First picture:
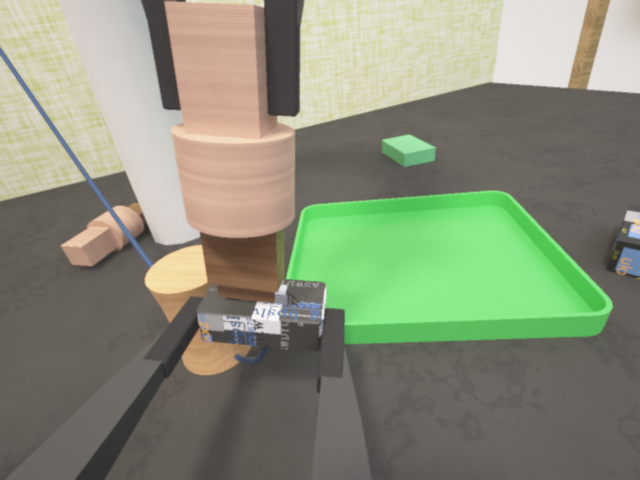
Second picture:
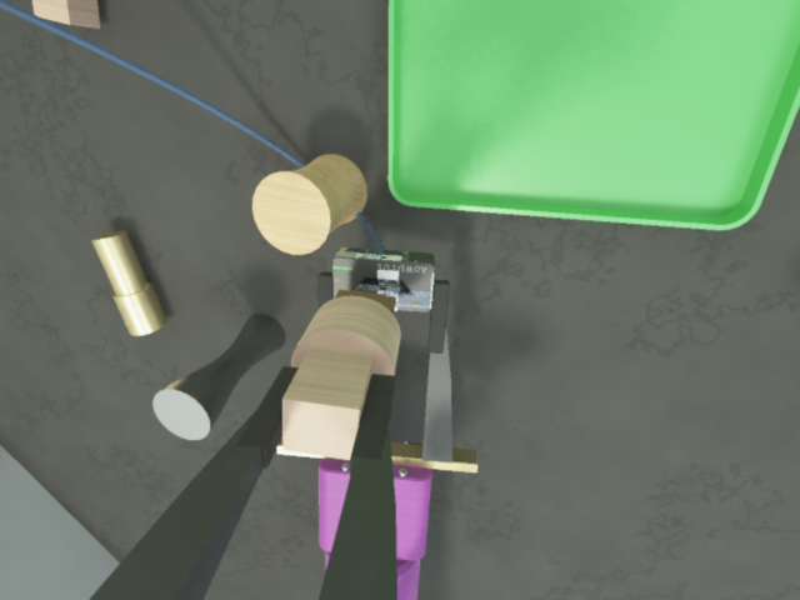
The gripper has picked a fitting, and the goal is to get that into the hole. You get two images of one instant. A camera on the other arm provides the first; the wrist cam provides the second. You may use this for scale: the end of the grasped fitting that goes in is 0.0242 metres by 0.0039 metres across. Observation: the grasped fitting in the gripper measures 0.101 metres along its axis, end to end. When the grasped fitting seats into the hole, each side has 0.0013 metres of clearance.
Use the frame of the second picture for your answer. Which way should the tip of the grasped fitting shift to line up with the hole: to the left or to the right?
Right
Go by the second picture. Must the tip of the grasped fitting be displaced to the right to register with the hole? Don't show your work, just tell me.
Yes
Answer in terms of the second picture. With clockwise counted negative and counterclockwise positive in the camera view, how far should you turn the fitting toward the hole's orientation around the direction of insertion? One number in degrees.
+4°
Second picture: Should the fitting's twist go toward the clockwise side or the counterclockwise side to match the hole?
counterclockwise
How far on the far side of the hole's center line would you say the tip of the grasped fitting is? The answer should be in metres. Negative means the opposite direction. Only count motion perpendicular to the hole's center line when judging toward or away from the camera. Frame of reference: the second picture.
0.0065
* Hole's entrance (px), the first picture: (266, 296)
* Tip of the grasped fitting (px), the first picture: (248, 297)
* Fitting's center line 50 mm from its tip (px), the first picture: (238, 184)
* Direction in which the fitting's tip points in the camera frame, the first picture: [-0.04, 0.86, 0.50]
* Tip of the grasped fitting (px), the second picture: (369, 295)
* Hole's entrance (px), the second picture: (382, 285)
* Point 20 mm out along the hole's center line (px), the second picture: (377, 302)
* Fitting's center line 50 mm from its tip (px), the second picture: (351, 345)
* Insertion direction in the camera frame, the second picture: [0.09, -0.41, 0.91]
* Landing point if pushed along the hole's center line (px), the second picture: (370, 293)
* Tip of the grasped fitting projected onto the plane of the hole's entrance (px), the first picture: (248, 302)
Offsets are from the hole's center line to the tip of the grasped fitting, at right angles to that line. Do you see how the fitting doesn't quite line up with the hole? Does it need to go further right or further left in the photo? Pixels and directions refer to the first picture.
It needs to go further right.
